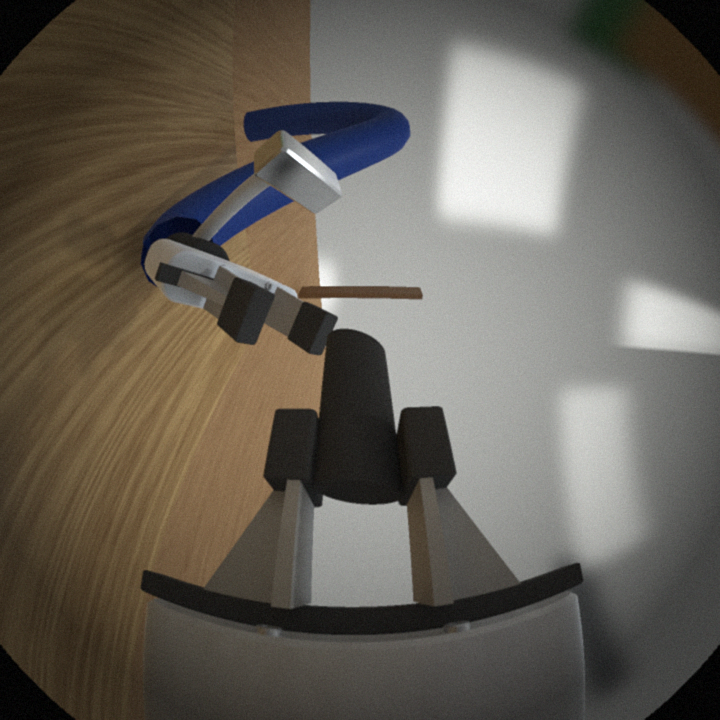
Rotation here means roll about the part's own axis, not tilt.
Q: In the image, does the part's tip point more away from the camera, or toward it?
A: away

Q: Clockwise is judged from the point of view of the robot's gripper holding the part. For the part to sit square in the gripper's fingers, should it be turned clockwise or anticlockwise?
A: anticlockwise

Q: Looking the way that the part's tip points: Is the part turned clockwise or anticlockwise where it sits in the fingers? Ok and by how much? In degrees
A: clockwise, 31°
